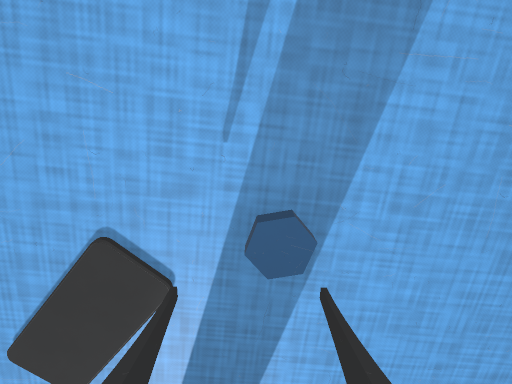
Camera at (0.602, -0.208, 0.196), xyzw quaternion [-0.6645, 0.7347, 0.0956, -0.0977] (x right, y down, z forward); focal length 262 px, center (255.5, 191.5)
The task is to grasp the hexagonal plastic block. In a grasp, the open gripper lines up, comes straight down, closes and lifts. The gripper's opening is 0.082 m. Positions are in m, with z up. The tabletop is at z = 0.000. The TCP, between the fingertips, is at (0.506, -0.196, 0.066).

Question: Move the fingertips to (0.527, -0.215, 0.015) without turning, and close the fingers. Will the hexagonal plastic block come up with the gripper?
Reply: No.

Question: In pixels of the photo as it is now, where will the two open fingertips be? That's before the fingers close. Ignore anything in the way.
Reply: (215, 221) and (326, 222)

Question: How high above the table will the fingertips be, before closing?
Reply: 0.015 m
